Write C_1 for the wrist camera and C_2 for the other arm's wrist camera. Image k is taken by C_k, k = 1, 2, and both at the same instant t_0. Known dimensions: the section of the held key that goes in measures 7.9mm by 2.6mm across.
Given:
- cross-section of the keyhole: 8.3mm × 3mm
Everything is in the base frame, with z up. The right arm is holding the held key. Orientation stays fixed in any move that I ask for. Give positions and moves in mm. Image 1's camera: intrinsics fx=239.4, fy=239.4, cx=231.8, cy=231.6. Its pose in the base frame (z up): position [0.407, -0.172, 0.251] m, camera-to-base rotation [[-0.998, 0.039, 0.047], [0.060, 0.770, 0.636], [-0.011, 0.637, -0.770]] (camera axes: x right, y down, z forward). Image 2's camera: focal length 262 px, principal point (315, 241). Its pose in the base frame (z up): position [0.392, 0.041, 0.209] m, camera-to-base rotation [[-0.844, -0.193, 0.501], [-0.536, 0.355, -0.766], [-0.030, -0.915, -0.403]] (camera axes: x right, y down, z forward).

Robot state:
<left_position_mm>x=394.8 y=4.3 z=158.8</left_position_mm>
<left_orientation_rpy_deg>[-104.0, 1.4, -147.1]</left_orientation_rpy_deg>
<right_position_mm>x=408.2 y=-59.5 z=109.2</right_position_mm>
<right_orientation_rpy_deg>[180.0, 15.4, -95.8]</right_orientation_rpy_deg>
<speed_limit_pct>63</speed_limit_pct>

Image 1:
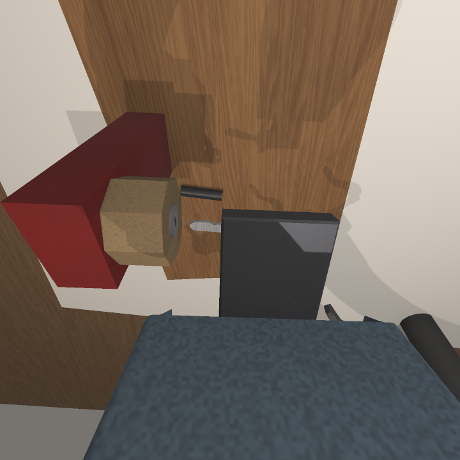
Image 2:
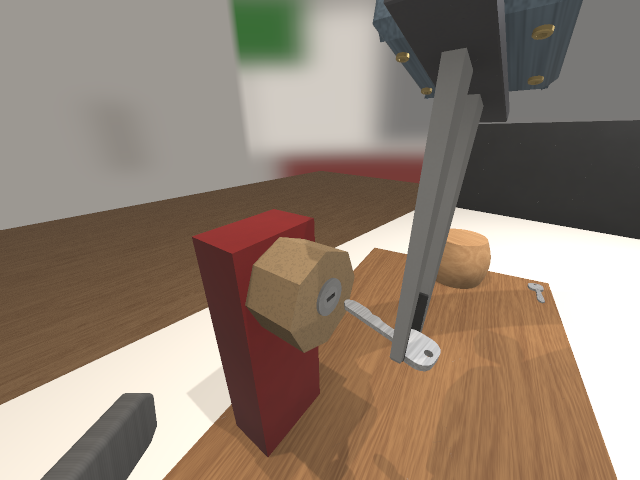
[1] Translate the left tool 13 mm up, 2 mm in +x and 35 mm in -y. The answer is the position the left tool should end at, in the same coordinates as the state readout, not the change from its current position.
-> x=396.8 y=-30.7 z=171.8
